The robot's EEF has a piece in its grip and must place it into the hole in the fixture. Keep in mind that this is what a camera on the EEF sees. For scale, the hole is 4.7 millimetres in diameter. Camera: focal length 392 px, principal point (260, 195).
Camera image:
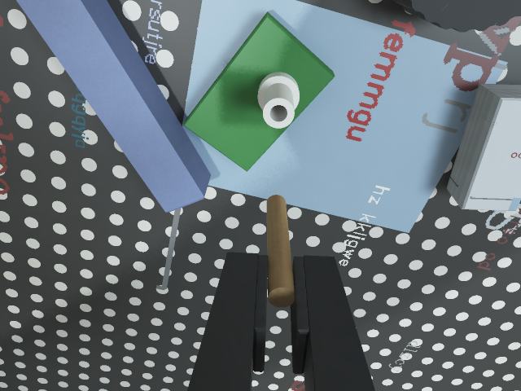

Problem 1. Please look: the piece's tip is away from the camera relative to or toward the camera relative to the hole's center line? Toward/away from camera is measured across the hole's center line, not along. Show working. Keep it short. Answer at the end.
Leading end at (276, 203), hole at (278, 113)
Gap along the axis ≈ 31.1 mm
Pushed straight in, it lands at (276, 142)
Its miss has a component of 29.1 px away from the camera
Scale that way ≈ 3.43 px/mm
Offset = 29.1 / 3.43 = 8.5 mm
Answer: Away
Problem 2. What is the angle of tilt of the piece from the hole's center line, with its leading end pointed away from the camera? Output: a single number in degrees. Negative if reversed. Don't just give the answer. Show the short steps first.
Leading end at (276, 203)
20 mm back along its center line: (279, 264)
If it were straight, that would be at (275, 267)
The difference has a component of 3.4 px toward the camera
At about 4.48 px/mm, that's 3.4 / 4.48 = 0.8 mm
Its rear end leans asin(0.8 / 20) = 2° that way, so its leading end points away from the camera
Answer: 2
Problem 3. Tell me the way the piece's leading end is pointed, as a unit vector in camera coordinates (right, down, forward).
[0.00, -0.49, 0.87]
